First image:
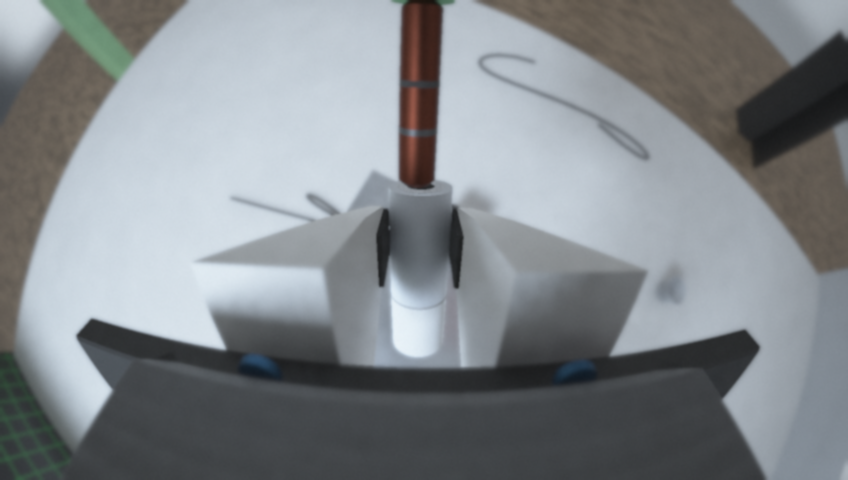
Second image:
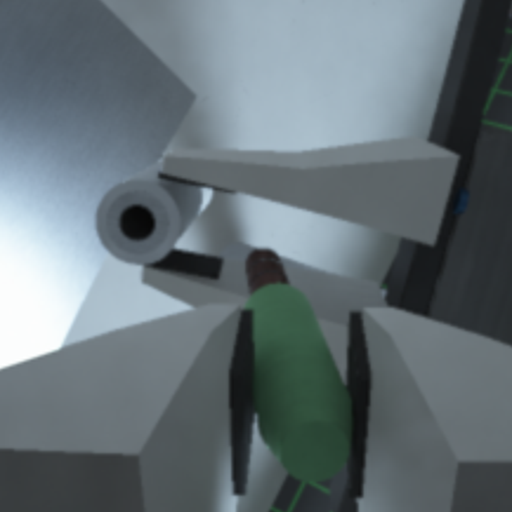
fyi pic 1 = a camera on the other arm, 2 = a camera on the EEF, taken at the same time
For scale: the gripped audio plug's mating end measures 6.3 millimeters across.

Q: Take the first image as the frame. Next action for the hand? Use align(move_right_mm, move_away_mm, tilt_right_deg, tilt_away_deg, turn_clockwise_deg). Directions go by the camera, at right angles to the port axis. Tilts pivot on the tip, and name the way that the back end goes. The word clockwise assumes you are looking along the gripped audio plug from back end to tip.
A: align(0.9, 24.2, -1, 7, 0)
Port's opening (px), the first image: (420, 186)
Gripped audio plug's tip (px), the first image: (416, 182)
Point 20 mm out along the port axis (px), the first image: (422, 105)
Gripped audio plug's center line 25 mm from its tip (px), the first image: (421, 32)
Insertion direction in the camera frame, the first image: [-0.02, 0.90, 0.43]
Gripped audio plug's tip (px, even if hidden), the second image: (263, 263)
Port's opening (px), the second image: (137, 222)
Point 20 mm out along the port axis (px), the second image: (111, 245)
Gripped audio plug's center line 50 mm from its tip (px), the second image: (293, 372)
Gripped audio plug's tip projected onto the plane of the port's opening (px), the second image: (265, 254)
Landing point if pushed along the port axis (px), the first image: (415, 223)
